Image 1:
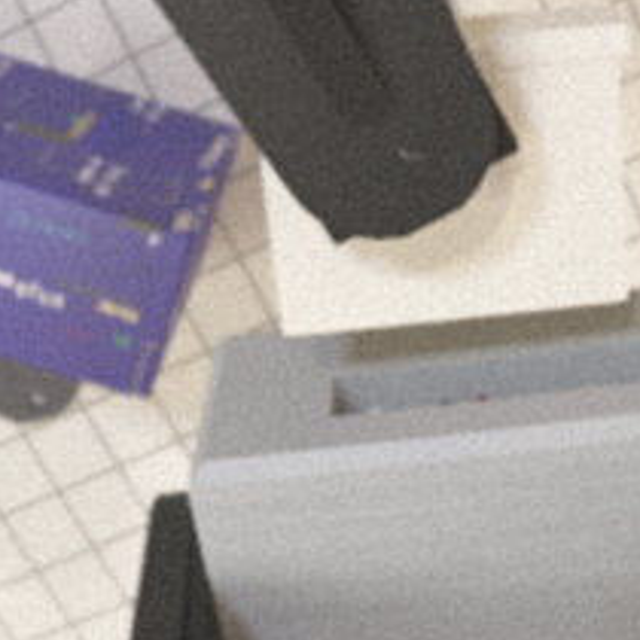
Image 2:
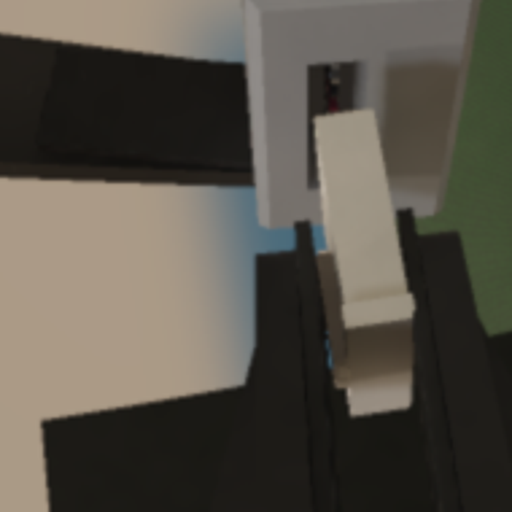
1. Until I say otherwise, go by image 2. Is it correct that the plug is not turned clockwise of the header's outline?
Yes
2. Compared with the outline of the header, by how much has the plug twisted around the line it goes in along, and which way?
Anticlockwise, 3°.
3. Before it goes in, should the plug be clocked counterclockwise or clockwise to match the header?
clockwise
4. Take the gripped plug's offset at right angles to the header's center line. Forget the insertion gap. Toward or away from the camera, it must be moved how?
Away from the camera
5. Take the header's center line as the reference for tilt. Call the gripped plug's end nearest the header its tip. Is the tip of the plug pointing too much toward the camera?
Yes
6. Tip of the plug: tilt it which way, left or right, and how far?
3° to the right
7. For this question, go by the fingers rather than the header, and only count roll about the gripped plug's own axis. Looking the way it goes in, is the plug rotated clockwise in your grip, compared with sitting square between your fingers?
Yes
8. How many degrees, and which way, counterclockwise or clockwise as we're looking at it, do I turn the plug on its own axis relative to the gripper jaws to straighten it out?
2 degrees counterclockwise
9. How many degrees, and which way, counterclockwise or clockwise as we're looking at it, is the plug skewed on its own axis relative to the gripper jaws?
2 degrees clockwise
